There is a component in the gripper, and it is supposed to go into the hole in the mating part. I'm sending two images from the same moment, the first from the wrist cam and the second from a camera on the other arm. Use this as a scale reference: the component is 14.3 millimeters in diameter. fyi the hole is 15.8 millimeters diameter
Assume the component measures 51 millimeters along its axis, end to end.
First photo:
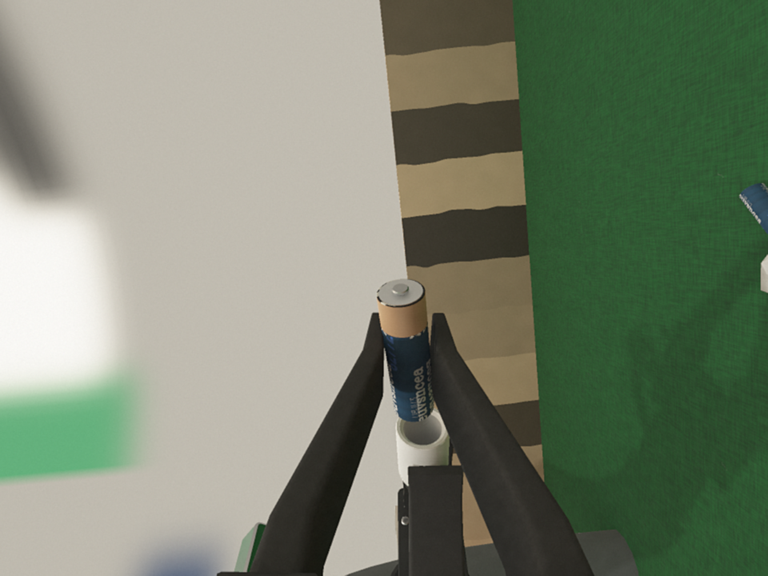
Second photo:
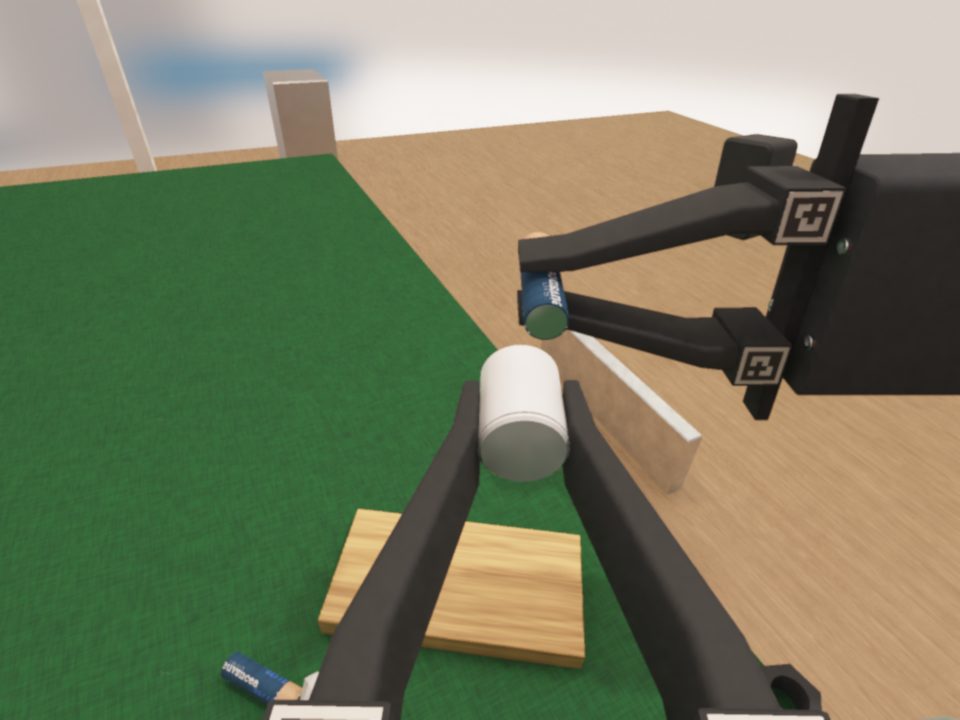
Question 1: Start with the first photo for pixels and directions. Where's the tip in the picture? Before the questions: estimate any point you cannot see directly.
(414, 406)
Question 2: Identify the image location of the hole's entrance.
(422, 426)
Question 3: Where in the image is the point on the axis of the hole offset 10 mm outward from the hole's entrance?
(422, 409)
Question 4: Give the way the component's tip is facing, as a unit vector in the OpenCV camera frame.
[0.12, 0.82, 0.56]
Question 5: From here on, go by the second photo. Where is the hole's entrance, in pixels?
(519, 376)
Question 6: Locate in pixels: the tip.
(546, 322)
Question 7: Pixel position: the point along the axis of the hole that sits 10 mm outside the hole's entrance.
(518, 356)
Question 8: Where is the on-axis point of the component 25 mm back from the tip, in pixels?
(541, 281)
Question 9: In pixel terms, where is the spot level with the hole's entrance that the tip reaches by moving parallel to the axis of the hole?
(552, 366)
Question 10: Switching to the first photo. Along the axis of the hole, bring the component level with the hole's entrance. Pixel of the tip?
(415, 446)
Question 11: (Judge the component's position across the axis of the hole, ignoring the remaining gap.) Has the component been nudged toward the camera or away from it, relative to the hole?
Toward it
